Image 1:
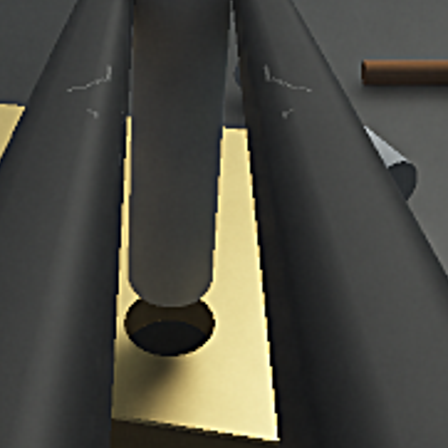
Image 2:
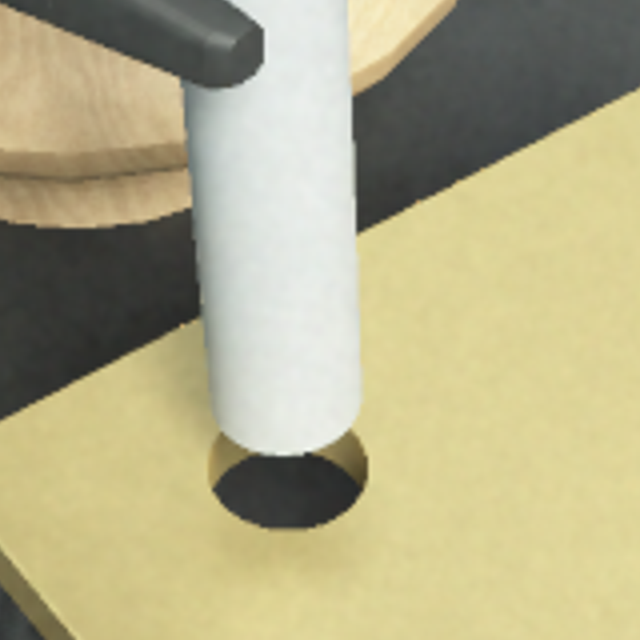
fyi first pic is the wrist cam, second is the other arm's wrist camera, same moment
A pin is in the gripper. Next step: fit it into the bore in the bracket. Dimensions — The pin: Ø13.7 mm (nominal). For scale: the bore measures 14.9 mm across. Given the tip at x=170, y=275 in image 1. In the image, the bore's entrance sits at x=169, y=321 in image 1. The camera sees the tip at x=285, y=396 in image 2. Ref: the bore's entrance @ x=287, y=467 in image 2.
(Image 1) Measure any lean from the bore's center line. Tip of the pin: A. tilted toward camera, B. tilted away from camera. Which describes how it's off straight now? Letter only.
B
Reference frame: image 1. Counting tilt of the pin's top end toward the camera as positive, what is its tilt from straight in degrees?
3°
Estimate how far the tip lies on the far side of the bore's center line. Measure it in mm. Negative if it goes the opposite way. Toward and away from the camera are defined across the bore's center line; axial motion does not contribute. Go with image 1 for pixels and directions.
-0.4
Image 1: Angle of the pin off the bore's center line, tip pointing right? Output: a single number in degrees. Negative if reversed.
-2
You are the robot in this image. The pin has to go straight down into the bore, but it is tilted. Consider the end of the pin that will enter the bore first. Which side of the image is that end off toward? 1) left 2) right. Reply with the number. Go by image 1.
1
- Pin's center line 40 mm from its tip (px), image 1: x=179, y=59
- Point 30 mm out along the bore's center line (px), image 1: x=170, y=166
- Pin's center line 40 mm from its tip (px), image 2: x=264, y=70
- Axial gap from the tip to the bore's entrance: 9.8 mm
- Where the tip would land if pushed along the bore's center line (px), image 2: x=284, y=465
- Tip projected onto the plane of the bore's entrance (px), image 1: x=169, y=323
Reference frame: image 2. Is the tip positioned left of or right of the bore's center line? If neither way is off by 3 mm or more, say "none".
none
